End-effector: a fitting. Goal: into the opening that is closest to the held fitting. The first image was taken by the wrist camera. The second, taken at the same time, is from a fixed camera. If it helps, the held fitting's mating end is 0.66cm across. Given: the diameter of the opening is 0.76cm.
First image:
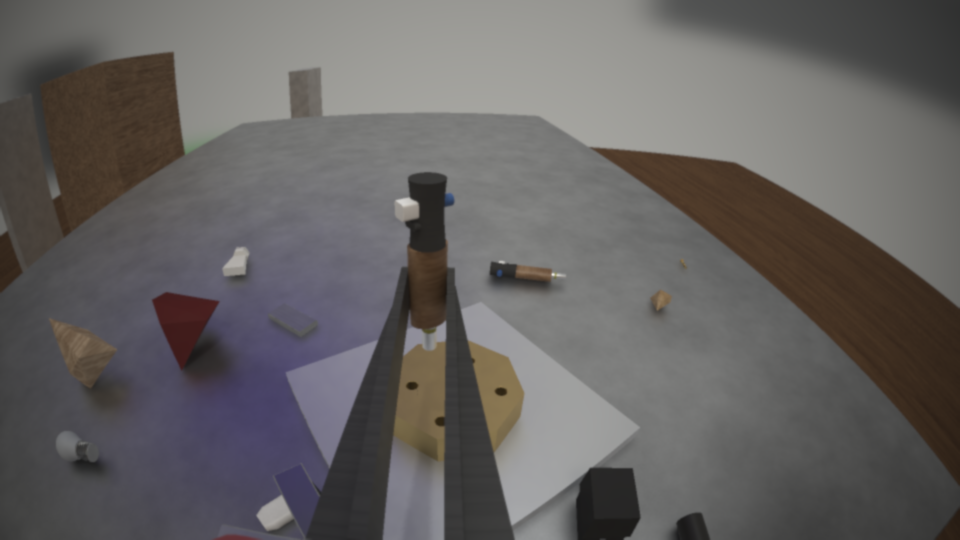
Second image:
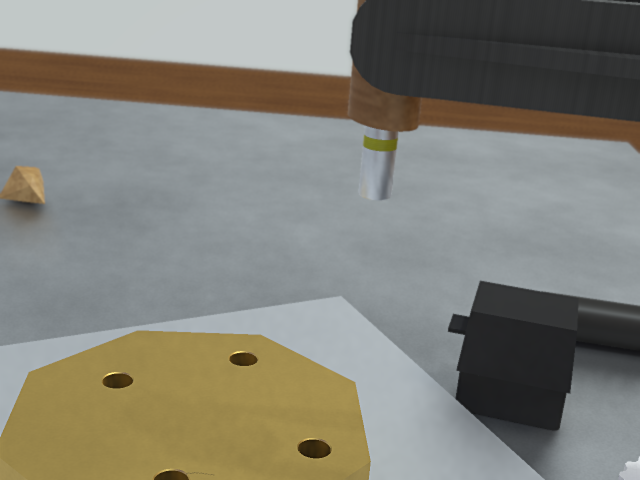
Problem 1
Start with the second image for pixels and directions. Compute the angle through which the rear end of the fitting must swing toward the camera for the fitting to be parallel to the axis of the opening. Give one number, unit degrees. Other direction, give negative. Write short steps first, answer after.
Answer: Tip at (374, 194)
10 mm back along its center line: (379, 146)
If it were straight, that would be at (379, 146)
The difference has a component of 0.0 px away from the camera
At about 1.41 px/mm, that's 0.0 / 1.41 = 0.0 mm
Its rear end leans asin(0.0 / 10) = 0° that way
So: 0

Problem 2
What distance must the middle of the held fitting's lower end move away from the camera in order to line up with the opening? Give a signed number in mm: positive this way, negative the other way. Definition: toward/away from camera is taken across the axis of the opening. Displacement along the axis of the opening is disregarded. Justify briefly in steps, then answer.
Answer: The second image: tip at (374, 194), opening at (314, 447)
The first image: tip at (429, 346), opening at (441, 421)
Let g be the gap along the axis, d the offset away from the second image's camera, and s the offset to the right in the second image
s ≈ 7.8 mm
In the second image it looks 50.0 mm out along the axis: 0.82 g + 0.57 d - 0.01 s = 50.0
In the first image it looks -5.1 mm across the axis (right is positive): 1.0 d + 0.03 s = -5.1
Solving: g = 64.8 mm, d = -5.3 mm
So: 5.3
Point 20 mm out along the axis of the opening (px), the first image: (441, 398)
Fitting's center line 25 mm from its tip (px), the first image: (428, 301)
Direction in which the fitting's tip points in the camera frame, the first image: [-0.05, 0.87, 0.49]
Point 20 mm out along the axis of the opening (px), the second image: (321, 372)
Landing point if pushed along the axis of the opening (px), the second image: (347, 465)
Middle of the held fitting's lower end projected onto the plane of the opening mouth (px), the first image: (432, 431)

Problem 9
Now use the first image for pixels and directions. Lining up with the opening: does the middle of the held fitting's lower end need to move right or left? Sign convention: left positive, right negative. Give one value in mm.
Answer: -5.2
